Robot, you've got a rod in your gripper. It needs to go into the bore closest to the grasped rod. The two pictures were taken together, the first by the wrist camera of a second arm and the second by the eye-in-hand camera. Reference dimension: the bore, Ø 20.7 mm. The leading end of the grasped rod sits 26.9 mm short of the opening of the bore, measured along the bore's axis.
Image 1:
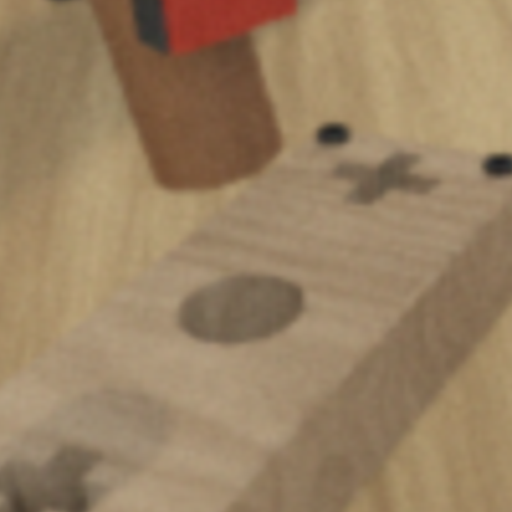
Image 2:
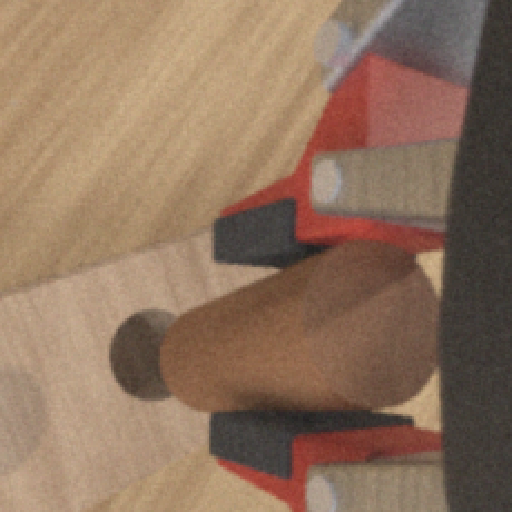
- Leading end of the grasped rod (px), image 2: (212, 359)
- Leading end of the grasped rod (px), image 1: (219, 158)
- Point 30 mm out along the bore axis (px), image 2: (221, 359)
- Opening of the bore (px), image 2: (155, 355)

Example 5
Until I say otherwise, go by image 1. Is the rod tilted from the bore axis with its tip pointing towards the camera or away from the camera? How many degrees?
2.3° towards
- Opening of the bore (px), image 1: (241, 308)
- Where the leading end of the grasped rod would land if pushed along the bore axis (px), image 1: (240, 307)
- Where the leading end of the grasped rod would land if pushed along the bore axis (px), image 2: (155, 354)
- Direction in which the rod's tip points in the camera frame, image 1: [0.20, 0.86, 0.47]
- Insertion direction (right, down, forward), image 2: [-0.60, 0.00, 0.80]

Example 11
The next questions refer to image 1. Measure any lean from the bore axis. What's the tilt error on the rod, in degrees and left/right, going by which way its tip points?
9.2° right

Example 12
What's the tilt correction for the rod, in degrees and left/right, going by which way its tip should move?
9.2° left
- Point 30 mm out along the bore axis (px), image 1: (216, 140)

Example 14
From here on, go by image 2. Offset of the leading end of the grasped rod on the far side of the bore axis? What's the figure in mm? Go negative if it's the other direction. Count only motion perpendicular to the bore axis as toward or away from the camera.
0

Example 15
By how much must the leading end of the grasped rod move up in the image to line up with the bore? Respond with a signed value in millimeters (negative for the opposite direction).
0
